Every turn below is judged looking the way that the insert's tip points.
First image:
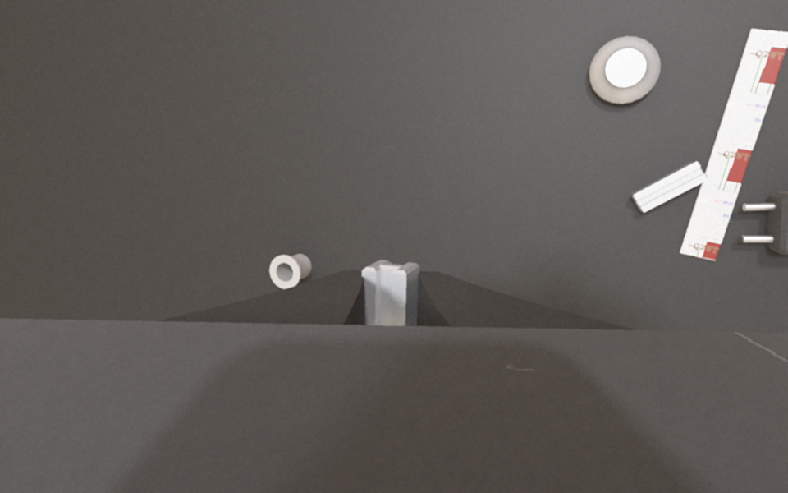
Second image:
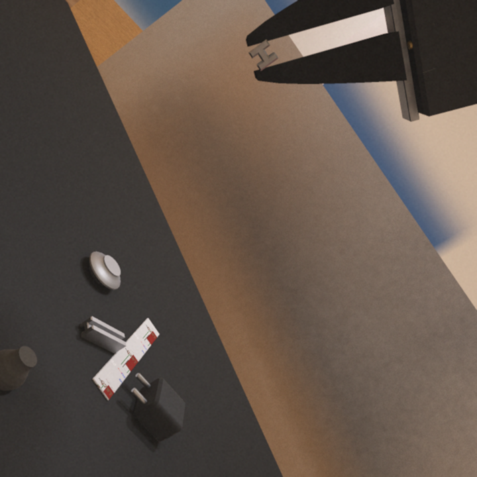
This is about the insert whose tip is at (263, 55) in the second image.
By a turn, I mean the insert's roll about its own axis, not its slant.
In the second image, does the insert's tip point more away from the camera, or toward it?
Toward

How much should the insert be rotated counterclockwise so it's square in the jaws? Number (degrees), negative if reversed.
20
